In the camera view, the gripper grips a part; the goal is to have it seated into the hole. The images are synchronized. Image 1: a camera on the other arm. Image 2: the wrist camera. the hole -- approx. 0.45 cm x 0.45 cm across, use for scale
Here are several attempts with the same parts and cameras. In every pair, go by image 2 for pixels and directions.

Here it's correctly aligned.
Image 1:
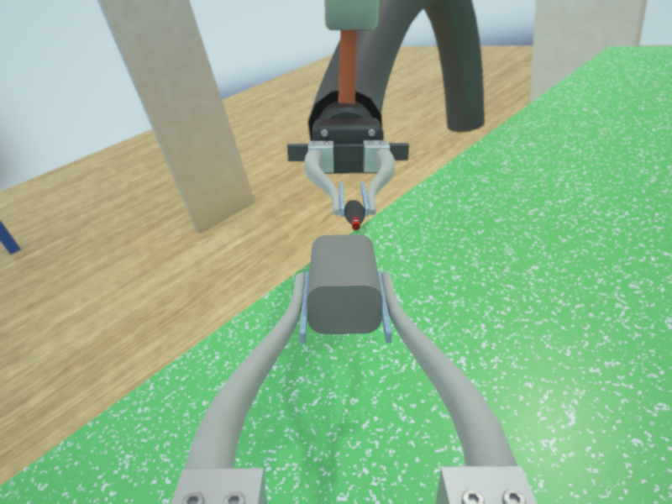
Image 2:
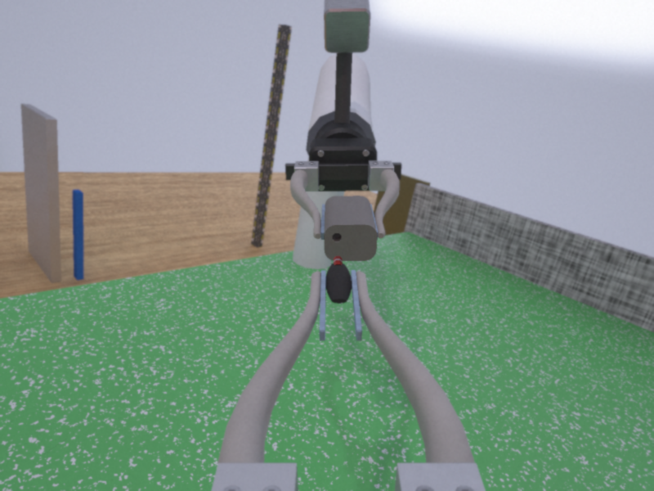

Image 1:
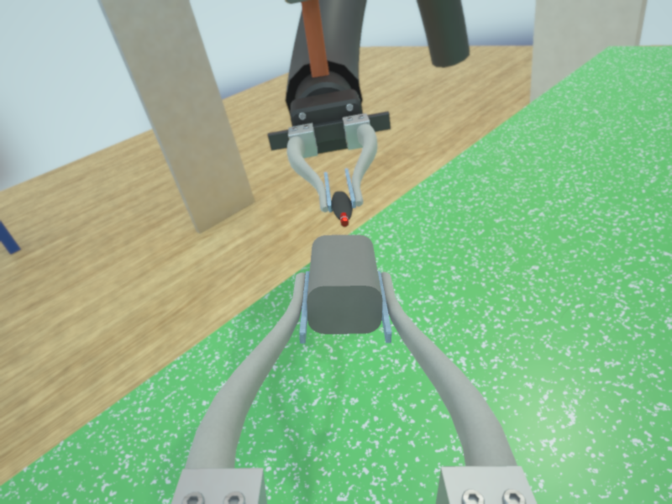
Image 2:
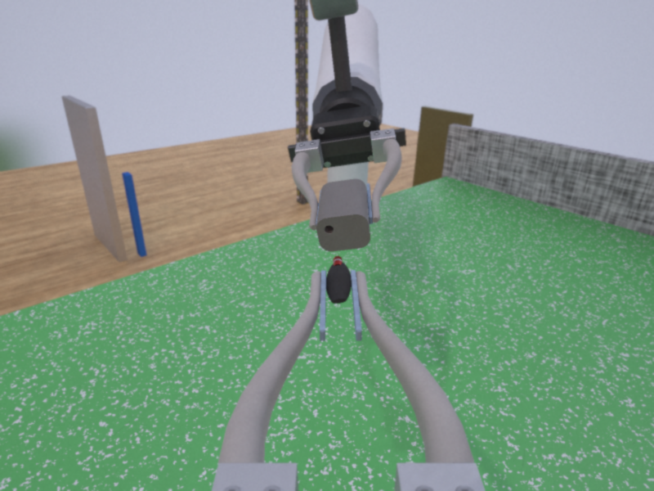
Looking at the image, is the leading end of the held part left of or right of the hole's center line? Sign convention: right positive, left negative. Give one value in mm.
5.1

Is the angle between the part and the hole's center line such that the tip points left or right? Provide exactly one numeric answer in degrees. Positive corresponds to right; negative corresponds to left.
-2
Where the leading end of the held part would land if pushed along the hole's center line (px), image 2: [339, 228]
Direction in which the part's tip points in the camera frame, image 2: [0.00, -0.45, 0.89]

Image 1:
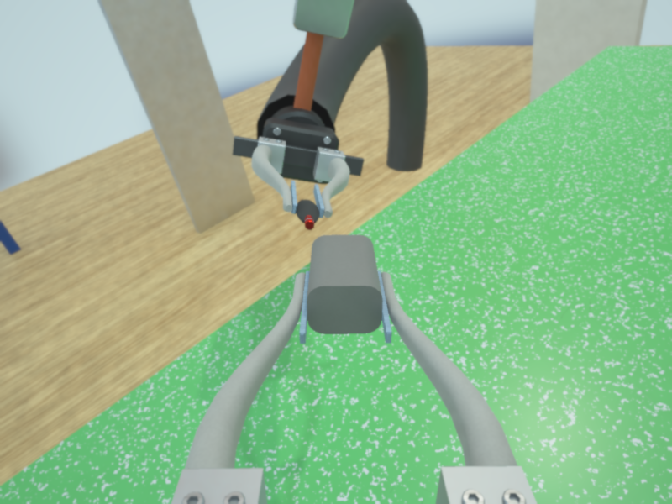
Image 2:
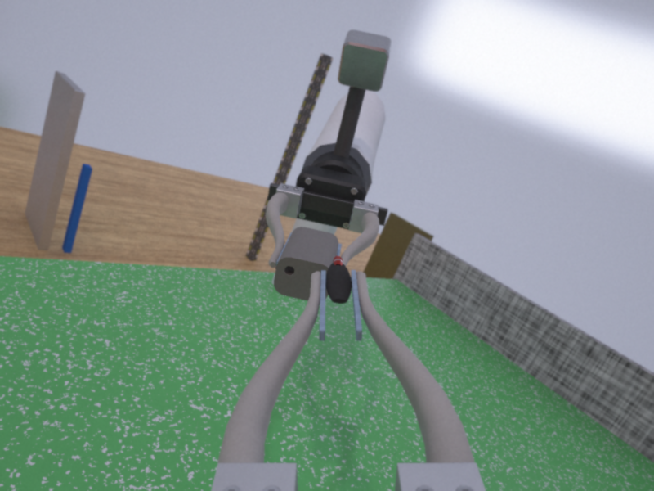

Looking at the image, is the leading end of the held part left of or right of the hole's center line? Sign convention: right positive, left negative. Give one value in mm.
19.8

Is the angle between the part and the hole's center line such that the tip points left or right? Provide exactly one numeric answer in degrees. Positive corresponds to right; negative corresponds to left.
-6
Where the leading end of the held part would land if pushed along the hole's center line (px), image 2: [337, 259]
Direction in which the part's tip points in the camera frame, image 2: [0.00, -0.45, 0.89]

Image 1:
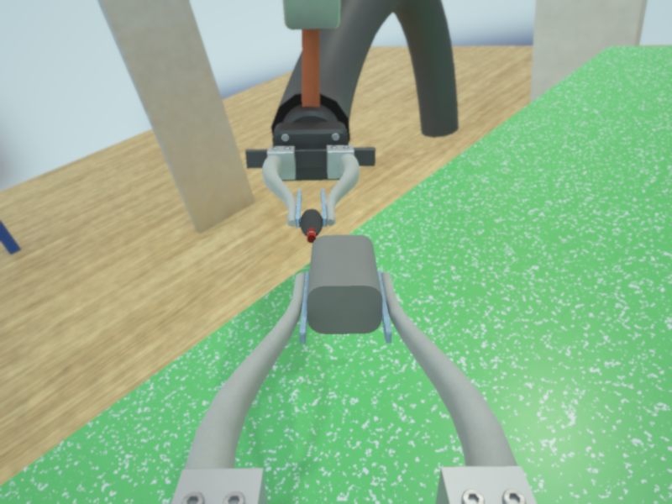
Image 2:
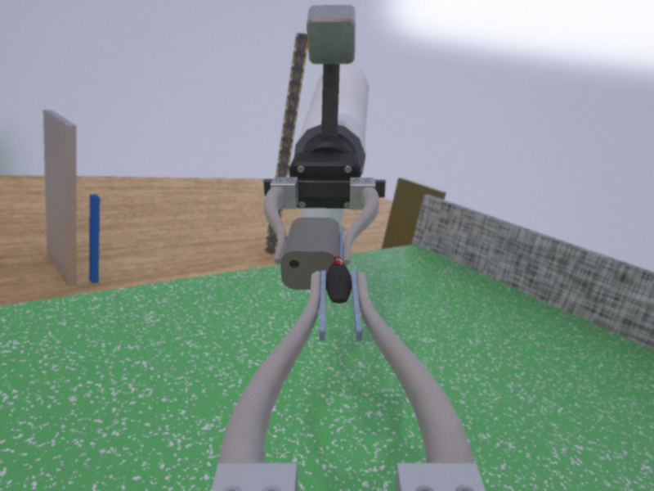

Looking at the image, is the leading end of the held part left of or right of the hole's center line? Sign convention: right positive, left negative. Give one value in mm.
19.3

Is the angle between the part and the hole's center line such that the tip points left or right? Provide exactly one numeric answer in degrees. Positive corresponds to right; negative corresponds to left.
-3
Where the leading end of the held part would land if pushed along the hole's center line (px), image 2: [337, 257]
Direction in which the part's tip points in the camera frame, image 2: [0.00, -0.45, 0.89]
